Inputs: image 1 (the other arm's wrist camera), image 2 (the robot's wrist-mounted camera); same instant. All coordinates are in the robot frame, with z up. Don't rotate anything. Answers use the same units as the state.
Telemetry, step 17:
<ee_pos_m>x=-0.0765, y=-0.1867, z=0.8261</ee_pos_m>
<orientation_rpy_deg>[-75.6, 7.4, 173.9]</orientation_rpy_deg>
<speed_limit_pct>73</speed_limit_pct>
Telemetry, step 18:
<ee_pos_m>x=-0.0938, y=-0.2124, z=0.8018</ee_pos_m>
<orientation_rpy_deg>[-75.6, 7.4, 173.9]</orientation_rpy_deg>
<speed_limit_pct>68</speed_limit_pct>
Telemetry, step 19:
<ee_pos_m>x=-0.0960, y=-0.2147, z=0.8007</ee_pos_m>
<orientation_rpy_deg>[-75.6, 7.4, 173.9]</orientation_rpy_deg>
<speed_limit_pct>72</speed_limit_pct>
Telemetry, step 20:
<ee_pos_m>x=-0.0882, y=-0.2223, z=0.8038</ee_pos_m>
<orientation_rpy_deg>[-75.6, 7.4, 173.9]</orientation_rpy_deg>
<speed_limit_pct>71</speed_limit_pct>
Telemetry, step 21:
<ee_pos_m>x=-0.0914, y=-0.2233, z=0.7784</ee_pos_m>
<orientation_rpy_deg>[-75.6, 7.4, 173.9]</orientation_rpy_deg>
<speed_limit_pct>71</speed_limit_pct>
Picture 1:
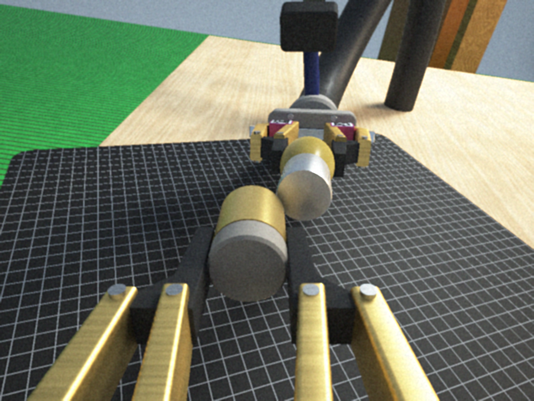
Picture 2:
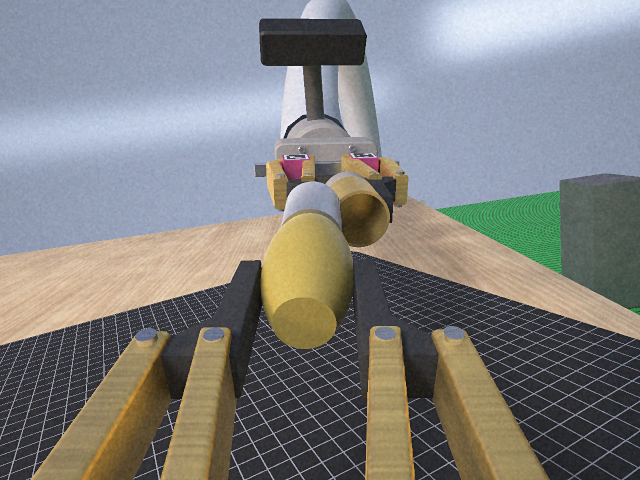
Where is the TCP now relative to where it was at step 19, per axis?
x=0.0046, y=-0.0086, z=-0.0223
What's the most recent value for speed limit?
71%
